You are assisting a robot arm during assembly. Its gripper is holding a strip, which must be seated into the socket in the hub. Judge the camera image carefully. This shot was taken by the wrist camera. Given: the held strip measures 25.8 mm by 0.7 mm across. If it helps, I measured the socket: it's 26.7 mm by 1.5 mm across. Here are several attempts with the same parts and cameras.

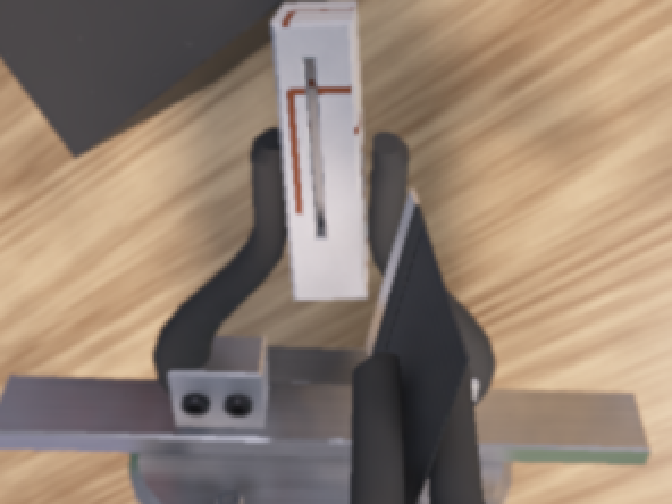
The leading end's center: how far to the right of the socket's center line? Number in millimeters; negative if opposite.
12
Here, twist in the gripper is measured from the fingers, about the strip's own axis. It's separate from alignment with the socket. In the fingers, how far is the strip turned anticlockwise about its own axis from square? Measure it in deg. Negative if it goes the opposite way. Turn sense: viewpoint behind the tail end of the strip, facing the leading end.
-16
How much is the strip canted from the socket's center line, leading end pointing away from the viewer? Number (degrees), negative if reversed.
-5
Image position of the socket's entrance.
(315, 152)
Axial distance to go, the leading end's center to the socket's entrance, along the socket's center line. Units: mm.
6 mm

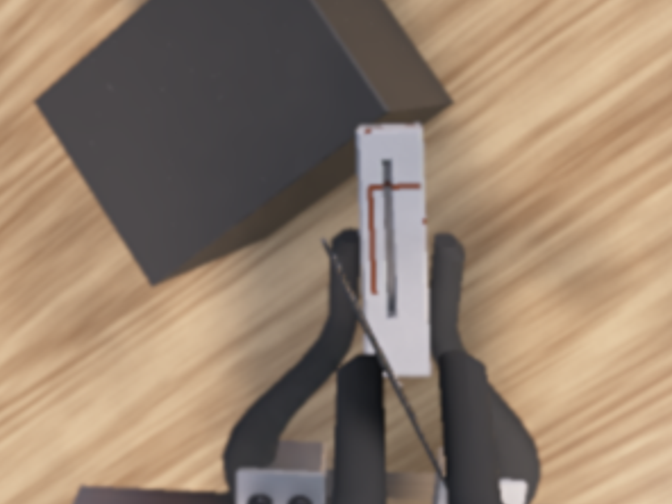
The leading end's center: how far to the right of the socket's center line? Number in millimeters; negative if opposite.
-4
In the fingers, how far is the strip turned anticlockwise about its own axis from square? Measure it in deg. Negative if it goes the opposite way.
24
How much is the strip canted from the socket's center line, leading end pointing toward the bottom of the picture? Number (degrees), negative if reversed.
1
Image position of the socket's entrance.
(389, 239)
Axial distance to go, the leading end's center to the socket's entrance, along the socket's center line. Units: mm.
Unclear from nearly end-on: probably 11 to 27 mm. A look from the side would settle it.

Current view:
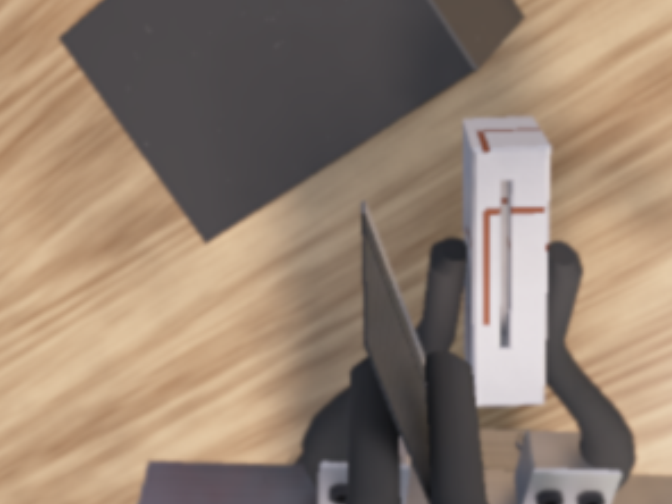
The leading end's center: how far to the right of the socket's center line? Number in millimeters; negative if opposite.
-16
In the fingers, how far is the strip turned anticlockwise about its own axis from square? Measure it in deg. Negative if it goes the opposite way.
17
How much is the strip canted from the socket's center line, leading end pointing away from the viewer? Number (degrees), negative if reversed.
-3
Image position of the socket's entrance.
(505, 267)
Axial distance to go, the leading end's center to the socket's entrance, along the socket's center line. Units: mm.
5 mm

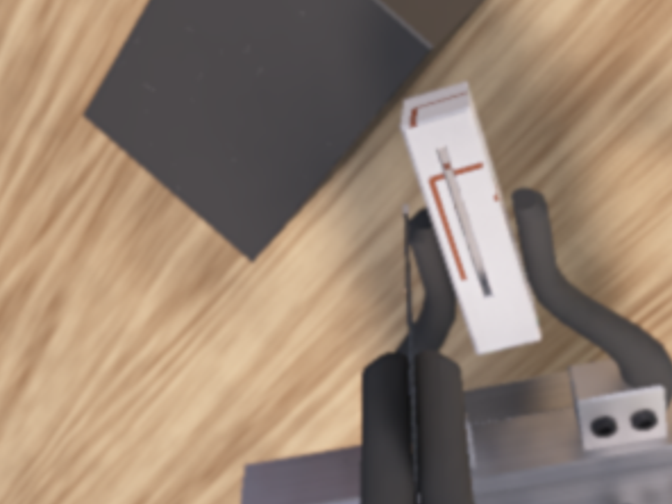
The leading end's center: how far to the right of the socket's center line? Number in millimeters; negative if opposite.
-8
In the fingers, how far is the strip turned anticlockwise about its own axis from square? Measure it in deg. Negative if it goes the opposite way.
0
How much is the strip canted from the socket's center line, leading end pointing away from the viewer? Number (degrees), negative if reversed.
3
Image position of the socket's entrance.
(464, 224)
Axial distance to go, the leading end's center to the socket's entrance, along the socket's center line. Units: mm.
17 mm

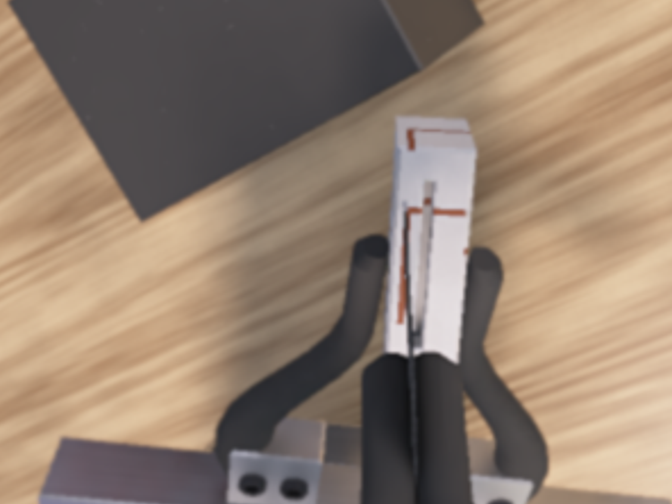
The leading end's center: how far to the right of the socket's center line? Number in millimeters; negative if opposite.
-2
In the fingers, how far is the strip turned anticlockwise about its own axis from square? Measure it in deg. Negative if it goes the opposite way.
0
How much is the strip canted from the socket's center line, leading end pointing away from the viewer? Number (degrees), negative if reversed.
0
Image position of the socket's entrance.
(423, 268)
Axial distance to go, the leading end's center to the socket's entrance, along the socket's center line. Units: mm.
4 mm

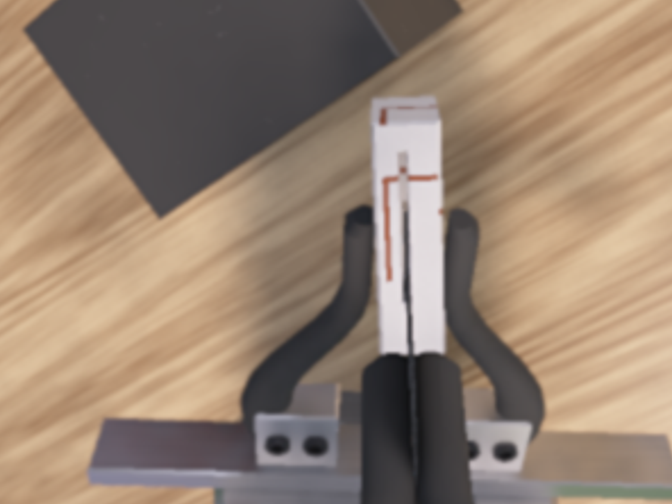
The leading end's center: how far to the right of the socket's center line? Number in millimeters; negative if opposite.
0
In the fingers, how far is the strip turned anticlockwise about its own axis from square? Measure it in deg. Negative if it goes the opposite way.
0
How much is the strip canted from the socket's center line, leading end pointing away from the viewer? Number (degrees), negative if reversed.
0
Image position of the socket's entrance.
(404, 229)
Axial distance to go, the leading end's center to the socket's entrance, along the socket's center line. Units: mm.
21 mm
